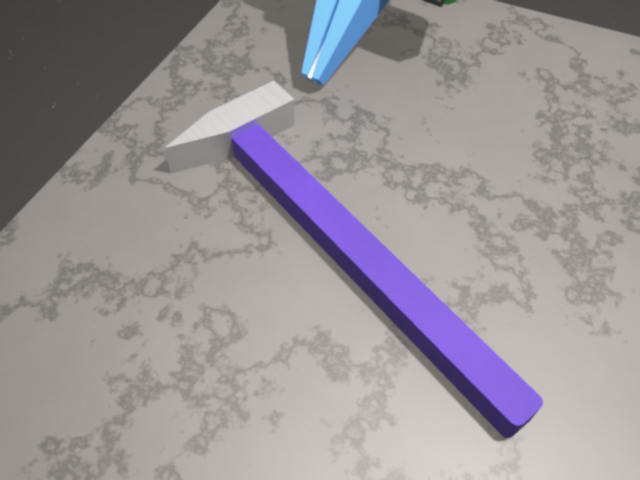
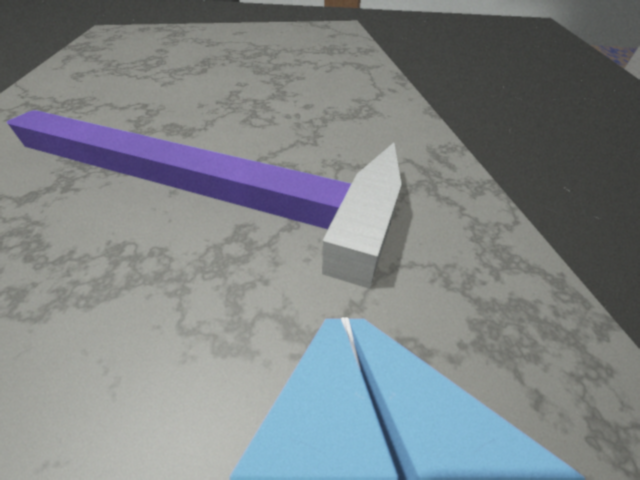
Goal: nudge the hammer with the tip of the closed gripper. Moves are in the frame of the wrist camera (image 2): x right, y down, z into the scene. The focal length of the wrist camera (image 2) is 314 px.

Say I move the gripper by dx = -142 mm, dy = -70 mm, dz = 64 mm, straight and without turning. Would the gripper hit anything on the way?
No.
